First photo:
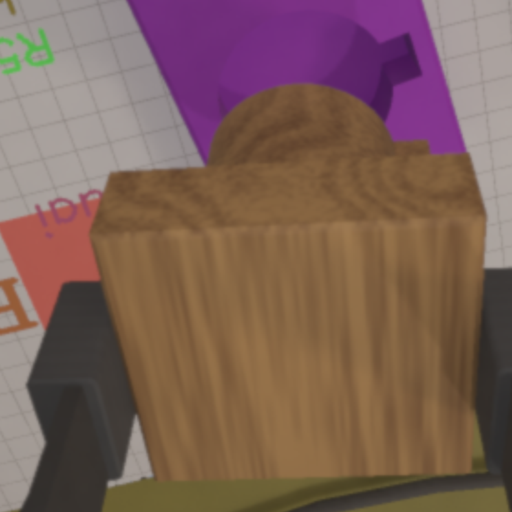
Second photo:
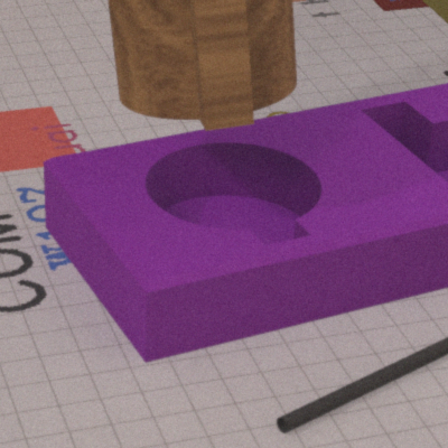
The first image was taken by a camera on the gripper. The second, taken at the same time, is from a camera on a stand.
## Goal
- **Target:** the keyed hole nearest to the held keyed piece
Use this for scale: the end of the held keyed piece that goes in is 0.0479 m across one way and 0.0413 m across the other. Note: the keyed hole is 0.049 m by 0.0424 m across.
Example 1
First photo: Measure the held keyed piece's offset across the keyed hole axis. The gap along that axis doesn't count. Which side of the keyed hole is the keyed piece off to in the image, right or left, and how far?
Left, 5 mm

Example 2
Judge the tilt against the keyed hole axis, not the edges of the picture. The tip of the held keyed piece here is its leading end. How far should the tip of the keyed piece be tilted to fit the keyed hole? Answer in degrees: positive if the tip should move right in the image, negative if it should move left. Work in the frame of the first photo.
-8°

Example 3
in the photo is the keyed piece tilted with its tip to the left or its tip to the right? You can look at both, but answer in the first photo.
right

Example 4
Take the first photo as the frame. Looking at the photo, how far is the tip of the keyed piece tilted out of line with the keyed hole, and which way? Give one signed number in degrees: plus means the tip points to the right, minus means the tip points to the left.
8°

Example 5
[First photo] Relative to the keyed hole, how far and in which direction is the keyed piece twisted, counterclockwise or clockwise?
It's twisted 15° clockwise.

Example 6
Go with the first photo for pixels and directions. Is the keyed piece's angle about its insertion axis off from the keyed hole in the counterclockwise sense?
No.

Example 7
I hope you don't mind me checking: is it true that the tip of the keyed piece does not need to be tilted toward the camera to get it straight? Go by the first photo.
Yes

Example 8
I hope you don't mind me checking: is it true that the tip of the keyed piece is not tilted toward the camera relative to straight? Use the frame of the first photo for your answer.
No

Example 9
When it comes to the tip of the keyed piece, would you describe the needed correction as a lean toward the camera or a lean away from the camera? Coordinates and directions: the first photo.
Away

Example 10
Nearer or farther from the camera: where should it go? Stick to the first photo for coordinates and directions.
nearer

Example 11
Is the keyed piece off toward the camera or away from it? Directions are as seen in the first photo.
away
